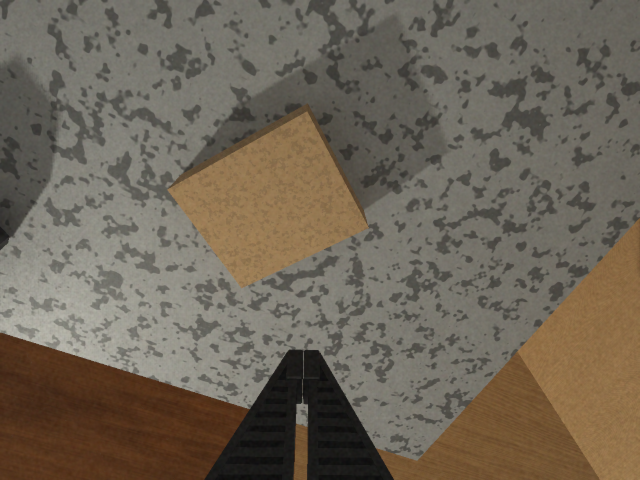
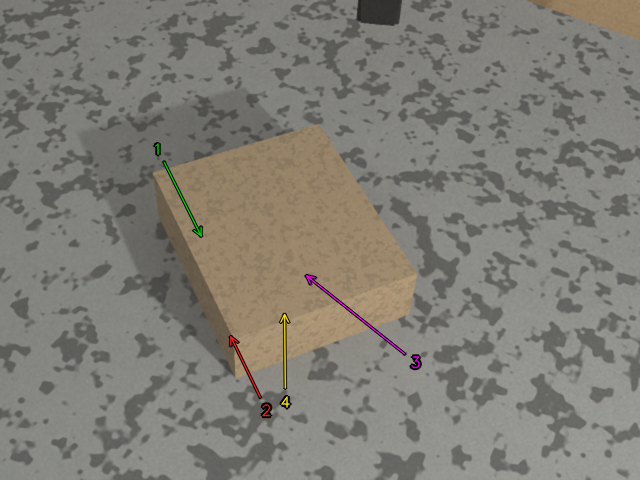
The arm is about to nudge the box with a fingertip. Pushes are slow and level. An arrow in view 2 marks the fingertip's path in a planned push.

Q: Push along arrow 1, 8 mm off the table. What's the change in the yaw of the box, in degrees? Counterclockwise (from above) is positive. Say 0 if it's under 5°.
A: 23

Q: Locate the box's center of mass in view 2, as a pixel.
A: (279, 242)
